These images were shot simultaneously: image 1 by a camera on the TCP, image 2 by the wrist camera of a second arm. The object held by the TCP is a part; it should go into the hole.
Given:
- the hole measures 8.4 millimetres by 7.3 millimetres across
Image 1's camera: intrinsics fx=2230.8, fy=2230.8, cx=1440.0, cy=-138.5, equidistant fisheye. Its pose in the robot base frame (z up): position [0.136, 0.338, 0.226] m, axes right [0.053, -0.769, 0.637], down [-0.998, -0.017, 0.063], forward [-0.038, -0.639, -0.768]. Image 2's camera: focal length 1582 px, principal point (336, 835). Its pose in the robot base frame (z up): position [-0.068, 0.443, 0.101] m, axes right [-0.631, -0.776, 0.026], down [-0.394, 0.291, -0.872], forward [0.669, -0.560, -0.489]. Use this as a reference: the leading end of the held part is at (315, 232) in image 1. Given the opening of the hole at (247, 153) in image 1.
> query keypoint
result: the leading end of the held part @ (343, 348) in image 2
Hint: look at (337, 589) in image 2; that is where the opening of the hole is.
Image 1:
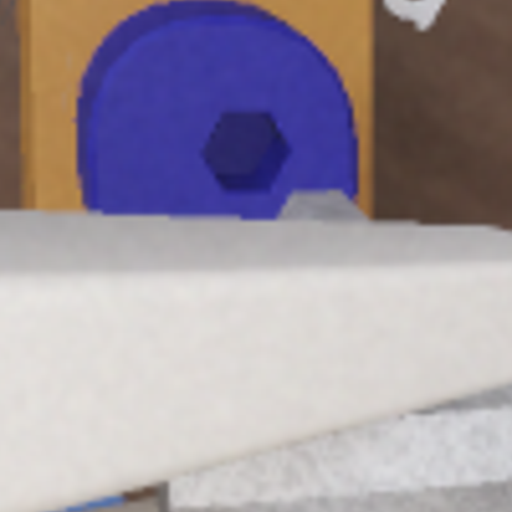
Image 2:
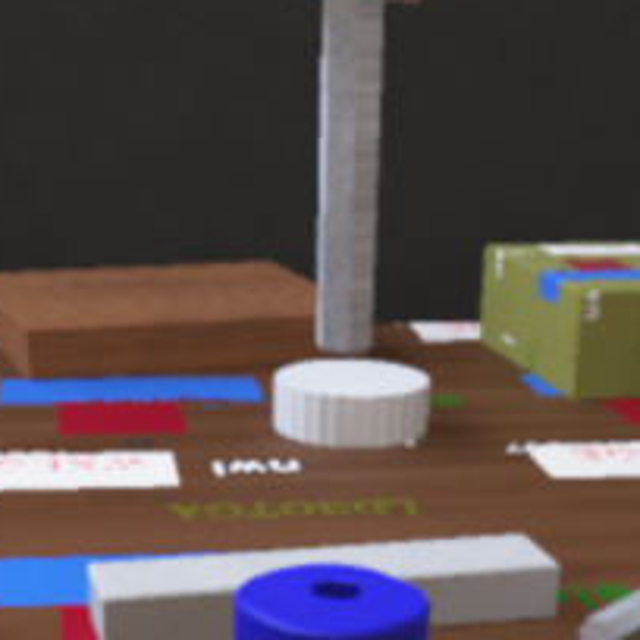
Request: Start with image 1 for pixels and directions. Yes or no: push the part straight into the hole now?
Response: Yes. It's lined up and straight, so push it straight in.
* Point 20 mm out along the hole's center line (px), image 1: (285, 197)
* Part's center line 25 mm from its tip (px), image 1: (386, 312)
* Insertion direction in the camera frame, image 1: [-0.64, -0.06, 0.77]
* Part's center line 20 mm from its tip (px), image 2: (348, 187)
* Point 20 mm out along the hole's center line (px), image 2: (341, 451)
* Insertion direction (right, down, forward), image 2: [-0.03, 0.87, 0.49]
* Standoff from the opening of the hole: 33.8 mm
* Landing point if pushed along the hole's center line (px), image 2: (337, 589)
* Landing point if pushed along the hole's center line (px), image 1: (246, 152)
